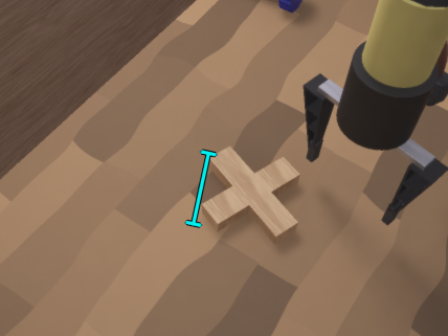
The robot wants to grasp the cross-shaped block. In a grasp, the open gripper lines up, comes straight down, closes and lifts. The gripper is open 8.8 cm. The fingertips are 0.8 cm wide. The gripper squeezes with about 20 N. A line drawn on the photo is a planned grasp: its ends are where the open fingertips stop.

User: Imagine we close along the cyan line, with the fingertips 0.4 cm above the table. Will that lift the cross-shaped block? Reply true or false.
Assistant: false
